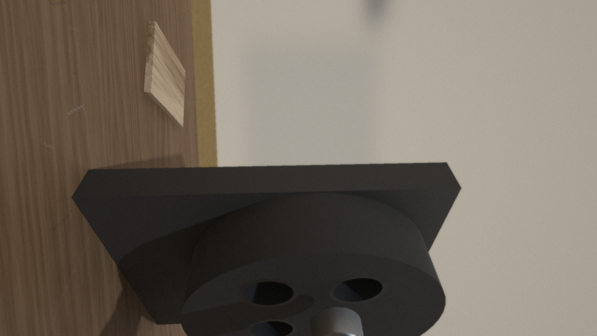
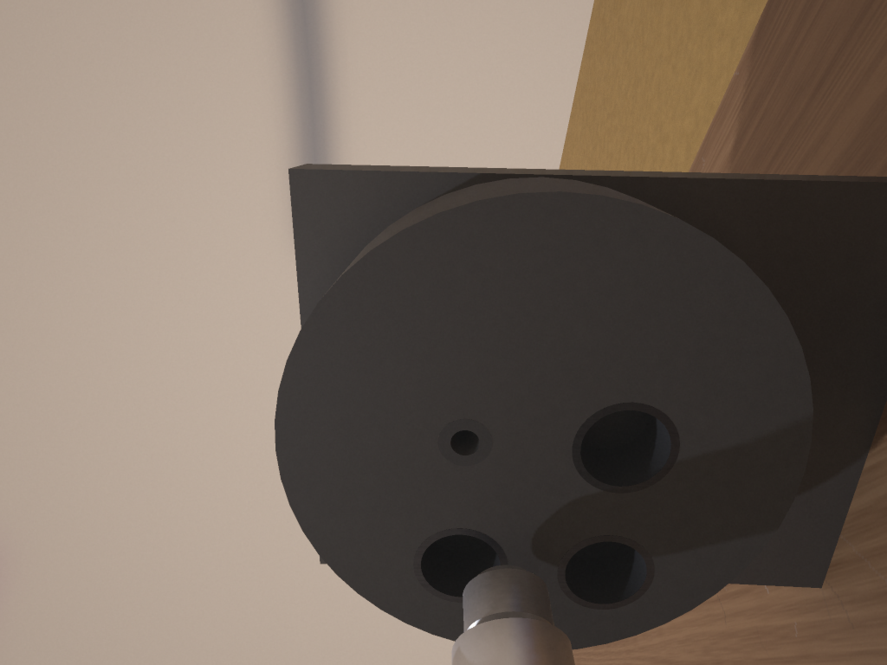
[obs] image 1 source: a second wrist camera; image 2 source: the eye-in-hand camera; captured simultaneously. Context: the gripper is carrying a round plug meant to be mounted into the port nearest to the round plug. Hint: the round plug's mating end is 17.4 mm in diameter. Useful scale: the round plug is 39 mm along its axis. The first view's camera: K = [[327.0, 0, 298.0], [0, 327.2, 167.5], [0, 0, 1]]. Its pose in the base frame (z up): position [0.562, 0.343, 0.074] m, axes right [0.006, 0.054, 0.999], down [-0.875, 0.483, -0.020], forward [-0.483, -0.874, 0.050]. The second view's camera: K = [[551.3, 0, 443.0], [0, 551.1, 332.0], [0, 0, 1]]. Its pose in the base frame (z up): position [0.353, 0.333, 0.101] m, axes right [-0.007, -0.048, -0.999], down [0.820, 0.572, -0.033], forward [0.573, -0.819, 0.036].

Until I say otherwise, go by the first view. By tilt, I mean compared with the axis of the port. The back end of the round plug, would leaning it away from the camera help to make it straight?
Yes
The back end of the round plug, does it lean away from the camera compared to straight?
No
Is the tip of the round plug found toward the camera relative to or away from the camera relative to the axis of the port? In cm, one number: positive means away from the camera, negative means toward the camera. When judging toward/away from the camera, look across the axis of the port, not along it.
0.15
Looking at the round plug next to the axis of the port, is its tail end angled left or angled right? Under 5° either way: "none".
none
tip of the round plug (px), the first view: [334, 315]
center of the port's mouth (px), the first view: [357, 290]
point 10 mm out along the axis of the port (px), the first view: [363, 318]
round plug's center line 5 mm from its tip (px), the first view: [336, 329]
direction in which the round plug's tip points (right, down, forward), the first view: [0.00, -0.53, 0.85]
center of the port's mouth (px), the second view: [460, 566]
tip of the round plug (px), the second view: [504, 583]
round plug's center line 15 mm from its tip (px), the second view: [512, 657]
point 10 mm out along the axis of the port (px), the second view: [459, 603]
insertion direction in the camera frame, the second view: [0.05, -0.36, 0.93]
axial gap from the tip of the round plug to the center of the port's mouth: 0.74 cm
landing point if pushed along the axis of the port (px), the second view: [502, 557]
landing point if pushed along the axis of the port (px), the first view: [331, 295]
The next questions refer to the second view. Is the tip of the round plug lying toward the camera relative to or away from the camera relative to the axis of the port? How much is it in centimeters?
toward, 0.27 cm
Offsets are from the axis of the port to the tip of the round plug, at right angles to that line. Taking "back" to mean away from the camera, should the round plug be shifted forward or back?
back
